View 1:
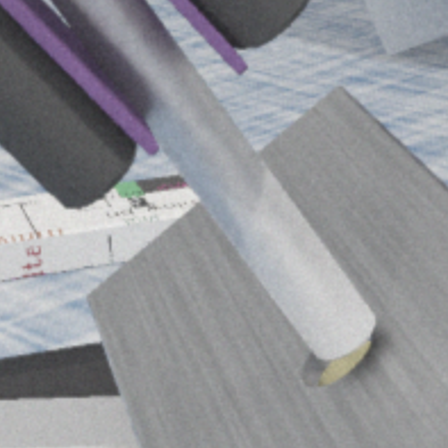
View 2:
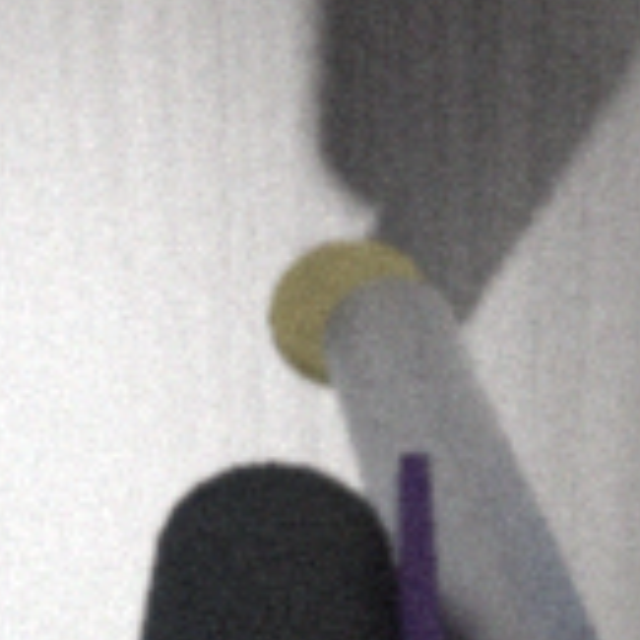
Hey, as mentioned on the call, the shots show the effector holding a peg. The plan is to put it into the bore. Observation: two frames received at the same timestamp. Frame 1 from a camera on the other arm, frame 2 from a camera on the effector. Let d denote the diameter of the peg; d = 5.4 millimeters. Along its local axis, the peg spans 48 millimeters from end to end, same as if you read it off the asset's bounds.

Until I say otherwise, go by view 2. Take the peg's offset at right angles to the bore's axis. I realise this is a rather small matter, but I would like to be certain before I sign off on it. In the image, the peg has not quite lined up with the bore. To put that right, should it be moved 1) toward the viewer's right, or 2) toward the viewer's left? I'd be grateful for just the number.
2
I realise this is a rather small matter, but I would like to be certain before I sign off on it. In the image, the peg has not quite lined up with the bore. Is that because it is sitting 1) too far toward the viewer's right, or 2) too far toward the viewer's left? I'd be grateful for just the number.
1
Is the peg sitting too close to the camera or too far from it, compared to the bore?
Too far
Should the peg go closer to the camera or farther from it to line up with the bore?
Closer
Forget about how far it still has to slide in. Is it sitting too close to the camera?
No
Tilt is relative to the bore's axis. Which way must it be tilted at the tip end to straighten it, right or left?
right
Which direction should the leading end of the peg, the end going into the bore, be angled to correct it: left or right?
right
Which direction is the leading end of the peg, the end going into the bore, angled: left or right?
left
